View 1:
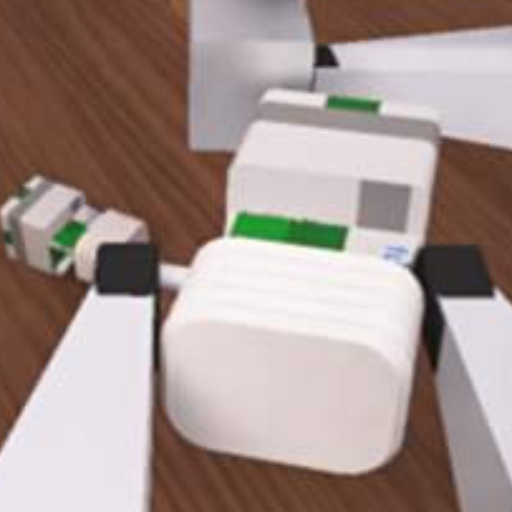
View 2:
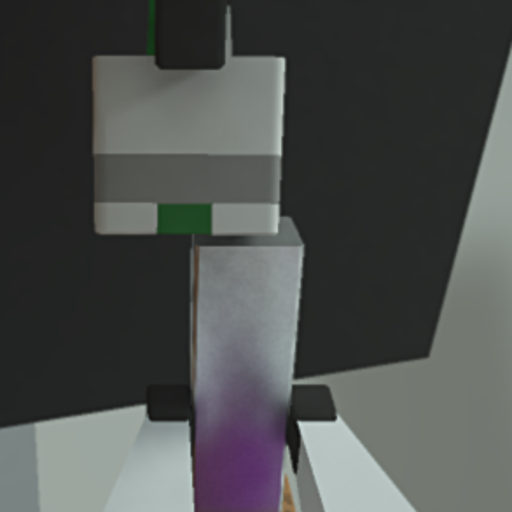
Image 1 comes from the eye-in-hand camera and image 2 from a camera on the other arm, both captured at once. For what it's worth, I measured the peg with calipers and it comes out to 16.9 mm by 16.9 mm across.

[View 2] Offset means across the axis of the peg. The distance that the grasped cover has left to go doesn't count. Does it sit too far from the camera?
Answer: No.

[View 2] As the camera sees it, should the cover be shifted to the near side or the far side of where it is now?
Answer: the far side

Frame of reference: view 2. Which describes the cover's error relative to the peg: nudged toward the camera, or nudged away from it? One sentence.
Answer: It's nudged toward the camera.

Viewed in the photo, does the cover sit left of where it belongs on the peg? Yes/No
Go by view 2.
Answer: Yes

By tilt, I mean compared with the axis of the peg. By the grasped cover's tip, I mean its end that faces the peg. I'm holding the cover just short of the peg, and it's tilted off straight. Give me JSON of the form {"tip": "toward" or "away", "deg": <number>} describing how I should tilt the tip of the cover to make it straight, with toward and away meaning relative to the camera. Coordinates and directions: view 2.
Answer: {"tip": "away", "deg": 14}
